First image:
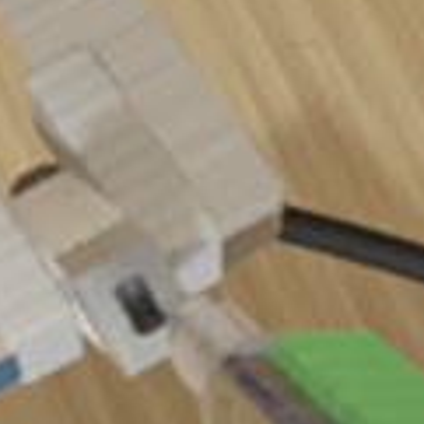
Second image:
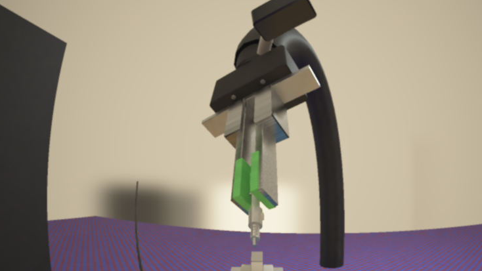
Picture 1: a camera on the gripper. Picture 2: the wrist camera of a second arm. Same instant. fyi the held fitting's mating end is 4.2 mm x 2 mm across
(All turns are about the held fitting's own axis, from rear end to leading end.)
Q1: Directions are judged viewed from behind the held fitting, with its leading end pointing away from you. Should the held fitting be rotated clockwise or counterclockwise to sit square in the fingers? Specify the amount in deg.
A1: Clockwise, 24°
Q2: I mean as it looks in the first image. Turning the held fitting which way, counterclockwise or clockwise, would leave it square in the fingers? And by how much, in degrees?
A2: Clockwise, 24°
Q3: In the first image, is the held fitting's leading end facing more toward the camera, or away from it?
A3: Away
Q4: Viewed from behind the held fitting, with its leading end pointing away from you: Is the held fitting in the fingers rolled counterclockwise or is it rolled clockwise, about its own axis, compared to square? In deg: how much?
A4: Counterclockwise, 24°
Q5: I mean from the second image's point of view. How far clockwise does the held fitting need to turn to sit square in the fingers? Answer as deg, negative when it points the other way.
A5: -24
